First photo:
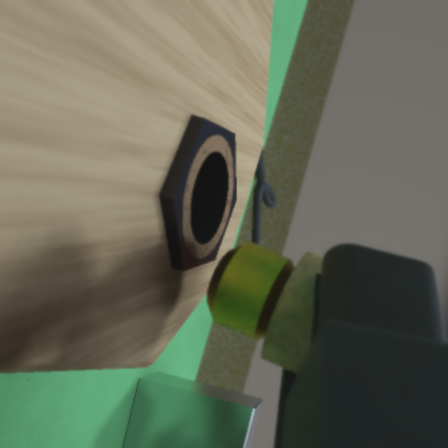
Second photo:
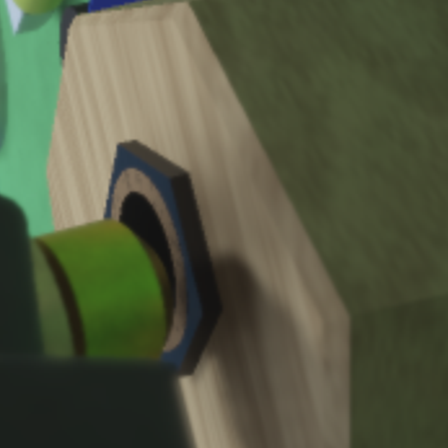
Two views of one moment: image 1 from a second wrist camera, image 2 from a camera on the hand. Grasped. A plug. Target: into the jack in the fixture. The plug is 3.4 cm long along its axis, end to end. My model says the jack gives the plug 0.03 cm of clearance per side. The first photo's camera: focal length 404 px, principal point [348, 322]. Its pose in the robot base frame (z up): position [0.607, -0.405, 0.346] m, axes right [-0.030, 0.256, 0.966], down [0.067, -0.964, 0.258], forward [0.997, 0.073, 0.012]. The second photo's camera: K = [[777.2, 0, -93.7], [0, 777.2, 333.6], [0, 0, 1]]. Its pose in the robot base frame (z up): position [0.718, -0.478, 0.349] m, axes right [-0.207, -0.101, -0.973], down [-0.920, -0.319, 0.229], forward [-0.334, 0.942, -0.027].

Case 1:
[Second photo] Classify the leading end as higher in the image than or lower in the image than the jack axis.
Lower

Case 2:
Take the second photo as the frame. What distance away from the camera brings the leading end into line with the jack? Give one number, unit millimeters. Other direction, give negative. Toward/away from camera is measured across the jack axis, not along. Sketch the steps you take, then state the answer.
The second photo: leading end at [142, 290], jack at [145, 260]
The first photo: leading end at [222, 277], jack at [210, 199]
Let g be the gap along the axis, d the offset away from the second photo's camera, and s the offset downward in the second photo
s ≈ 3.4 mm
In the second photo it looks 1.0 mm out along the axis: 0.94 g + 0.33 d - 0.01 s = 1.0
In the first photo it looks 14.3 mm across the axis (down is positive): -1.0 d + 0.06 s = 14.3
Solving: g = 6.0 mm, d = -14.1 mm
So: +14.1

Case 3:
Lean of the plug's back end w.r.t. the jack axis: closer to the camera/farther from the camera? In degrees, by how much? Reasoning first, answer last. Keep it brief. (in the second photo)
If it were straight, the plug would be seen about 71° from end-on
It's seen about 63° from end-on
Its back end leans 71 - 63 = 8° closer to the camera, so its leading end points farther from the camera
So: Closer, 8°

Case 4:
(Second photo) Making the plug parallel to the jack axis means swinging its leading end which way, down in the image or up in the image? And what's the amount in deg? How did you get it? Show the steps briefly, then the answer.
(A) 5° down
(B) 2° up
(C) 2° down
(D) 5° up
Leading end at [142, 290]
10 mm back along its center line: [60, 313]
If it were straight, that would be at [56, 311]
The difference has a component of 2.7 px down in the image
At about 9.06 px/mm, that's 2.7 / 9.06 = 0.3 mm
Its back end leans asin(0.3 / 10) = 2° that way, so its leading end points up in the image
So: C
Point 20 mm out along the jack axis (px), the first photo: [307, 225]
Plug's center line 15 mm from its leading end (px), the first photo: [291, 307]
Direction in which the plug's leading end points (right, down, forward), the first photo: [-0.92, -0.40, -0.02]
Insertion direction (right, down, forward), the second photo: [0.97, -0.23, 0.03]
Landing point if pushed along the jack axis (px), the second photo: [195, 278]
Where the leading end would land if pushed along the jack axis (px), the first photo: [192, 269]

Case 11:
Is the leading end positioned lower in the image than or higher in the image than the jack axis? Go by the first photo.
Lower
